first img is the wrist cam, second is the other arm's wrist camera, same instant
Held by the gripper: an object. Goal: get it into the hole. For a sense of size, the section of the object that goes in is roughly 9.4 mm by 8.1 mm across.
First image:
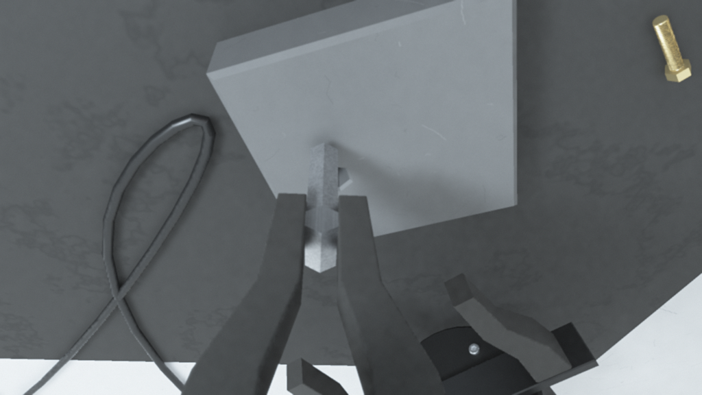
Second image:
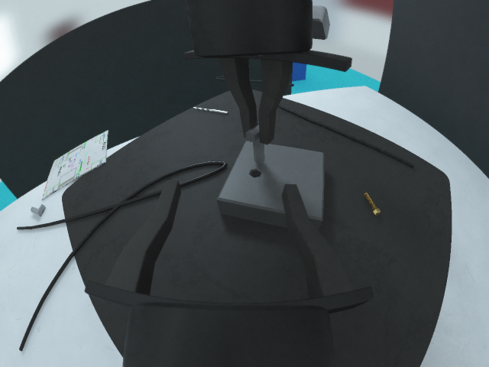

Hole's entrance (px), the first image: (335, 178)
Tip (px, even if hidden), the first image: (324, 153)
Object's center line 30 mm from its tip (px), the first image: (321, 227)
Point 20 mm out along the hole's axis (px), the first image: (337, 224)
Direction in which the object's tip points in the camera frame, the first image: [-0.02, -0.70, 0.72]
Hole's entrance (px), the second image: (255, 172)
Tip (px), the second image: (259, 161)
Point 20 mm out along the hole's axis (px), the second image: (255, 154)
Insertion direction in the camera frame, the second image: [0.06, 0.68, 0.73]
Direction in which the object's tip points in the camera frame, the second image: [0.08, 0.69, 0.71]
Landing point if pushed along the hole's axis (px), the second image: (259, 163)
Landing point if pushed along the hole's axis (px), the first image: (324, 148)

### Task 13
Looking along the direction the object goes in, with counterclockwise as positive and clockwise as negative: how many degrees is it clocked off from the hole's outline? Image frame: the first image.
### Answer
-19°

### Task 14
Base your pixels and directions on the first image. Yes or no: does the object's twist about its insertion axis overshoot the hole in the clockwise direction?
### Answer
Yes

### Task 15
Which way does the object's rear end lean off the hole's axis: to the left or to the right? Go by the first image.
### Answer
Left

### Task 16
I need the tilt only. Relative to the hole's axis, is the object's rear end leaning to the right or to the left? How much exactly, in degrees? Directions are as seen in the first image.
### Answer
Left, 2°

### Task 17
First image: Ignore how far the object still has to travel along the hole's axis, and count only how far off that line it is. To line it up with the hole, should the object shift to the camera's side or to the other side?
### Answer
the other side

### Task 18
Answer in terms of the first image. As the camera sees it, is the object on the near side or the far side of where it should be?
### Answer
the near side

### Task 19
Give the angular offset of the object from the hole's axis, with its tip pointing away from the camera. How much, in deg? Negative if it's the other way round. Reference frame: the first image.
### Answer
0

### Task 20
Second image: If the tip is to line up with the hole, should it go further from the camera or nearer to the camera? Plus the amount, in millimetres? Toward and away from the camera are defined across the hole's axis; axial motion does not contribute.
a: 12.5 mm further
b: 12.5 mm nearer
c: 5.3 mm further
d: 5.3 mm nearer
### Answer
b

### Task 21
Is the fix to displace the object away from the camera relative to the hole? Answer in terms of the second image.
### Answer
No
